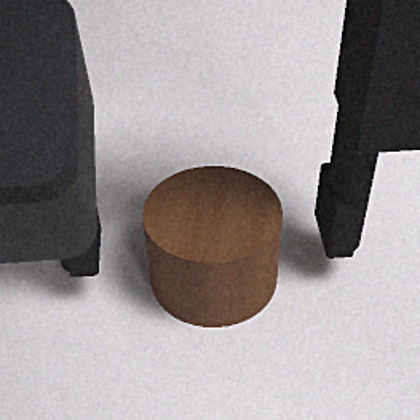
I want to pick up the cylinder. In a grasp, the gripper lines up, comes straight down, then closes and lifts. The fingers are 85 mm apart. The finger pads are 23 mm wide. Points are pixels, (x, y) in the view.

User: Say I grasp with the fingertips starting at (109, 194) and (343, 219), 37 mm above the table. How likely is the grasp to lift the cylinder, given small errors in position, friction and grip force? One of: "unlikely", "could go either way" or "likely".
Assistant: could go either way
